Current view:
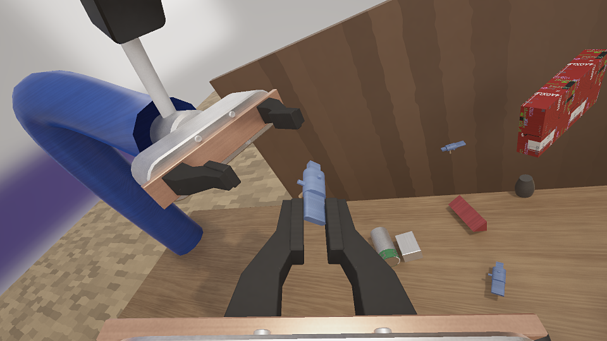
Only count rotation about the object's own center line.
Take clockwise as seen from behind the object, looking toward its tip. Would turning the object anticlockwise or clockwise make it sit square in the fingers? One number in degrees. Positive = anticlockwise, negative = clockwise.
31

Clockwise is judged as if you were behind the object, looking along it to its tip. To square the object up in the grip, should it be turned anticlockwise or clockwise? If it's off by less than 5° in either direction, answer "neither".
anticlockwise
